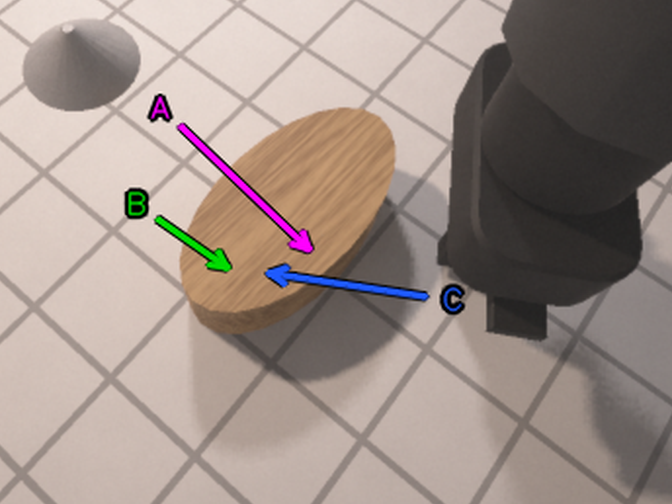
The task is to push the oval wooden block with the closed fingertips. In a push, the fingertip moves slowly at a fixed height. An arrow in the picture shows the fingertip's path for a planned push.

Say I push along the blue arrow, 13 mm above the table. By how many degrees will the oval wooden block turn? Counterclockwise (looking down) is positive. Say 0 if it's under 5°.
-30

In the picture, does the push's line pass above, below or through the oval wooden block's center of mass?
Below it

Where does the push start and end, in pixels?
From [425, 296] to [269, 273]
